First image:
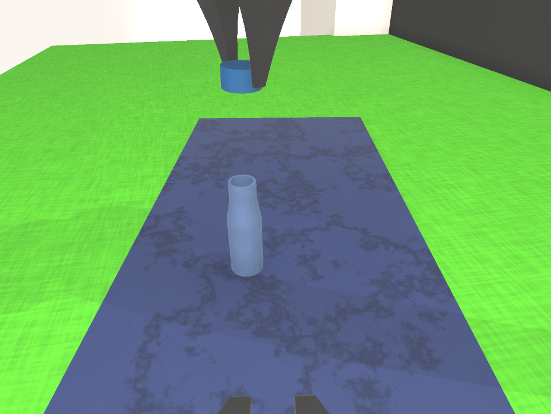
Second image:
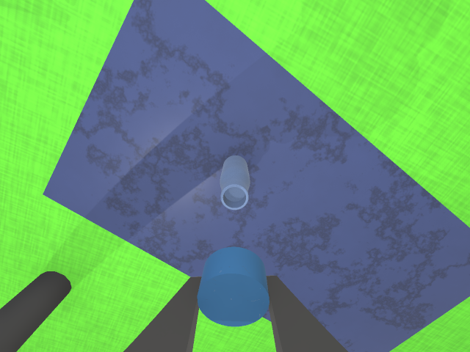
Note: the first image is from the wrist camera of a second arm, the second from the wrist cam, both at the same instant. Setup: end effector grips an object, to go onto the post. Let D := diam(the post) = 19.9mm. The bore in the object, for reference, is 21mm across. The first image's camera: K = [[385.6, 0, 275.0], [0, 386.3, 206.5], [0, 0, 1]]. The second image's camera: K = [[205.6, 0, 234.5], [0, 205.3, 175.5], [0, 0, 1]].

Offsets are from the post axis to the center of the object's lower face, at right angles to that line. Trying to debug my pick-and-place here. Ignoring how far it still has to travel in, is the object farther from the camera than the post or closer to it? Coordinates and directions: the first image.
Farther
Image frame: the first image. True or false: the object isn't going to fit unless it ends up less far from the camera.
True
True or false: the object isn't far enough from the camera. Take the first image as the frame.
False
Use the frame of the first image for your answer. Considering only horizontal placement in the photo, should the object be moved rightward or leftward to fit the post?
It should be moved leftward.
